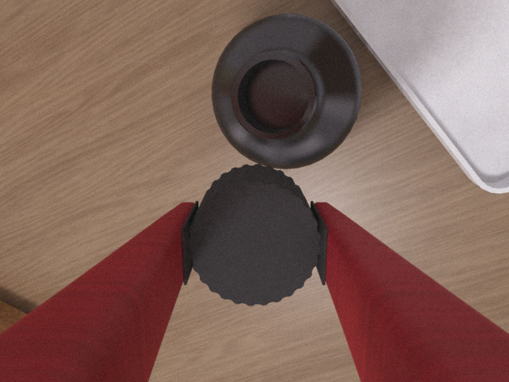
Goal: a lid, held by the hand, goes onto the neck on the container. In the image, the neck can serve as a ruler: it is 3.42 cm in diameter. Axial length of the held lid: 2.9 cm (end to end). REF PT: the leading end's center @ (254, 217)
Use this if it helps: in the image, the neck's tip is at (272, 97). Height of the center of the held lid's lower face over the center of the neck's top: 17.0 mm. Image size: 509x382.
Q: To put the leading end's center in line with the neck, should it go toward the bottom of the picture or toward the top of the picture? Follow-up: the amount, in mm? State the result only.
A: 43.9 mm up
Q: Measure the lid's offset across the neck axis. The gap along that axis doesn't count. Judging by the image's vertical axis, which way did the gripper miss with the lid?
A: Down
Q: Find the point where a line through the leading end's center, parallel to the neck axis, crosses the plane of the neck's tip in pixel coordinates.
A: (262, 204)
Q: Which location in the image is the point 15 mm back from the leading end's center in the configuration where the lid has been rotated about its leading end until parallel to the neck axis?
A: (245, 230)
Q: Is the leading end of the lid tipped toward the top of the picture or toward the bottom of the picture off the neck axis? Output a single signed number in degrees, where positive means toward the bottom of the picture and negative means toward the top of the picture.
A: 1
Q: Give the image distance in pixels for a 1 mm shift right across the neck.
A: 2.5
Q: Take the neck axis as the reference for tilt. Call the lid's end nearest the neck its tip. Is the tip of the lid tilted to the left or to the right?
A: The tip is tilted to the left.
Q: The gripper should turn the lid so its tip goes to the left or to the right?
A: So the tip goes to the right.
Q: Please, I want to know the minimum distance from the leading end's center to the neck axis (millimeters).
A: 44.0
